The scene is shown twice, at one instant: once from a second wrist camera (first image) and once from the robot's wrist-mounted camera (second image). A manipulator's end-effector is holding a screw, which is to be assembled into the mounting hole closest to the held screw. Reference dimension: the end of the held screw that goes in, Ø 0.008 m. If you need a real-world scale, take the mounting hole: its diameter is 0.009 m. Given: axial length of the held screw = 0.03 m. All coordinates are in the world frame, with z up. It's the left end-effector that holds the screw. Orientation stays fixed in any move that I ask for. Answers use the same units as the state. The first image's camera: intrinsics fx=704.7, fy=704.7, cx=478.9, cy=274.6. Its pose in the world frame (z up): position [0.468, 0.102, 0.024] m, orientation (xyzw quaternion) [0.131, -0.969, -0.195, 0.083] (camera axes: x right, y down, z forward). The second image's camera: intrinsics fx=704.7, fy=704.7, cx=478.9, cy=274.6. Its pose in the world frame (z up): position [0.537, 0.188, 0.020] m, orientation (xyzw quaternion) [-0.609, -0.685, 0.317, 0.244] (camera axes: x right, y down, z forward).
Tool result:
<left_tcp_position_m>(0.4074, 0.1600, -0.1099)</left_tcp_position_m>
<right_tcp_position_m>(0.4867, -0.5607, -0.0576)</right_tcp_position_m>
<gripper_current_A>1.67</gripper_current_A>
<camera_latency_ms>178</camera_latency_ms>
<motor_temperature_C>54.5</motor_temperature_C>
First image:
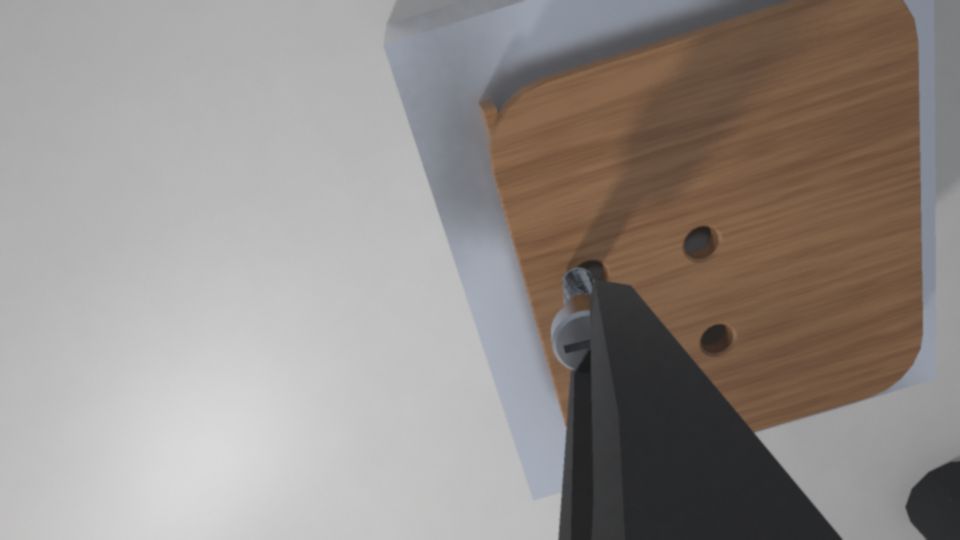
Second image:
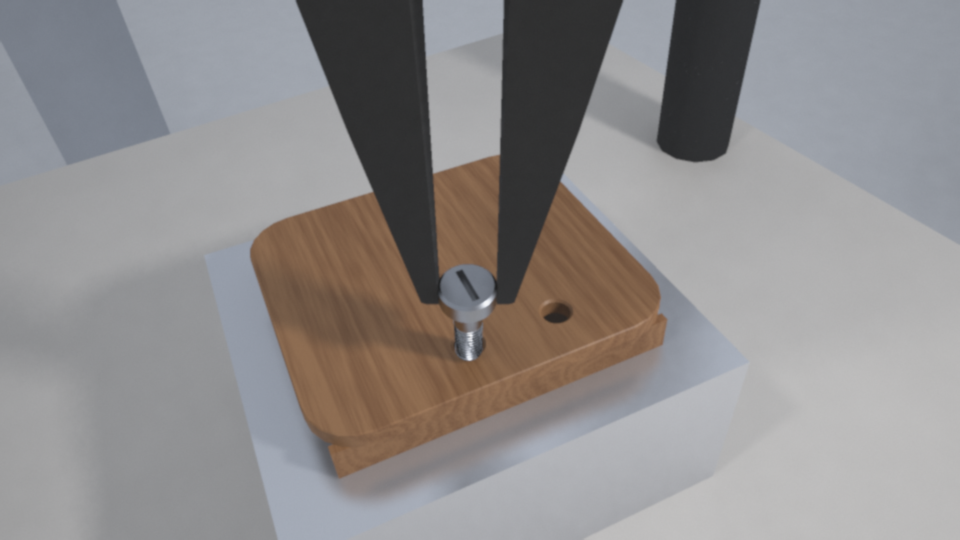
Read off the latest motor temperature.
54.5 C
